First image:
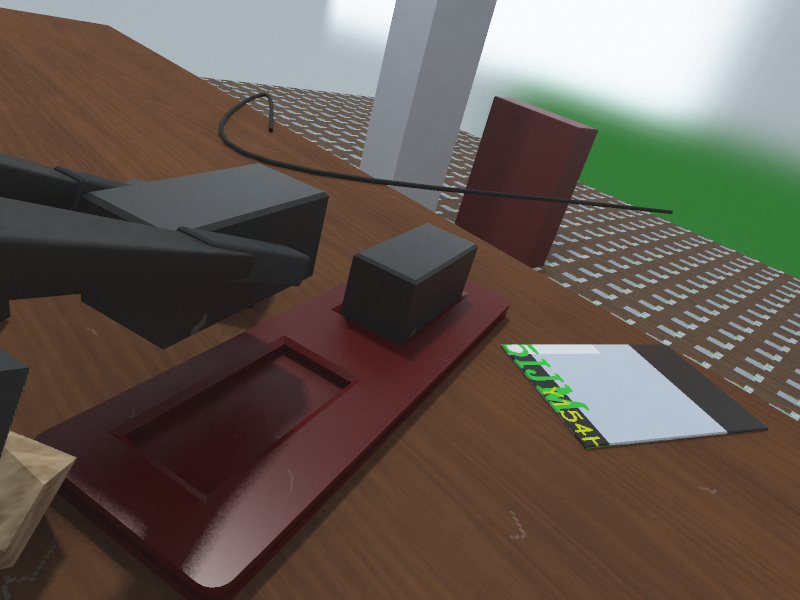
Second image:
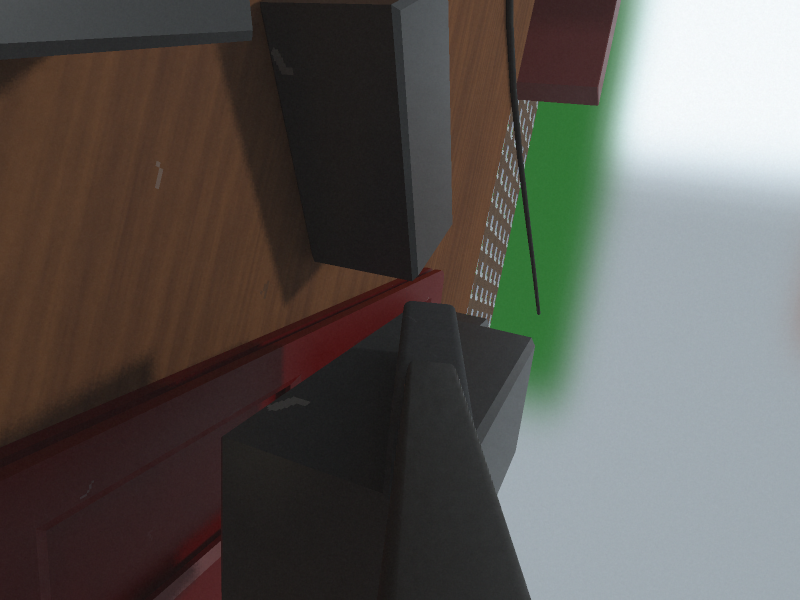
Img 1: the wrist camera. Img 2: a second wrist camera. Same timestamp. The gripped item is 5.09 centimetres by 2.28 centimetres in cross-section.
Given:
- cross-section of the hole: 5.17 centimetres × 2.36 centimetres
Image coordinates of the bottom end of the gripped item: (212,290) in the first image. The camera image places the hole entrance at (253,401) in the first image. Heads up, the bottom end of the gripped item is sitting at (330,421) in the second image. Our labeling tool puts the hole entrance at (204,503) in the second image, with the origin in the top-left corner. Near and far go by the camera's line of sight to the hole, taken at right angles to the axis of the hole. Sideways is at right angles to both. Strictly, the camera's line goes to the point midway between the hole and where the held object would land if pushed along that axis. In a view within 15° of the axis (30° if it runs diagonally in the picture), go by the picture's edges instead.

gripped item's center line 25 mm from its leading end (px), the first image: (223,192)
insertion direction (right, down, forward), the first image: [-0.25, 0.86, 0.45]
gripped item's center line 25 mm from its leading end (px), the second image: (489,472)
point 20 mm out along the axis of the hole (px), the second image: (306,545)
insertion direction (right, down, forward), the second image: [-0.92, -0.20, 0.34]
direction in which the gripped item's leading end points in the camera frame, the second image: [-0.92, -0.21, 0.33]
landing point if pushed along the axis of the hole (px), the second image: (222,388)
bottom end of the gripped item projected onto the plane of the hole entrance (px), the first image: (205,358)
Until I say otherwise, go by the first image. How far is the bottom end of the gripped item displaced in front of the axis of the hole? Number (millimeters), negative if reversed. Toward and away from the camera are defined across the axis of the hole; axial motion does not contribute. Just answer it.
-15.6
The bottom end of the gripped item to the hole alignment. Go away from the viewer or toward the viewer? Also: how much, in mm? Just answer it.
toward, 15.6 mm
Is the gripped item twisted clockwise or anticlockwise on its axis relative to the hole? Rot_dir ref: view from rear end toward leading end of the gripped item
anticlockwise
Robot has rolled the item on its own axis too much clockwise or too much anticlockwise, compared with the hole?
anticlockwise
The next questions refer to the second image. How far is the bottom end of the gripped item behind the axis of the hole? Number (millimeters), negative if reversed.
-9.0
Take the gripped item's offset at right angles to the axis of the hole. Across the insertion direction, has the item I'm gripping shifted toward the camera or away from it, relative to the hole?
It has shifted toward the camera.
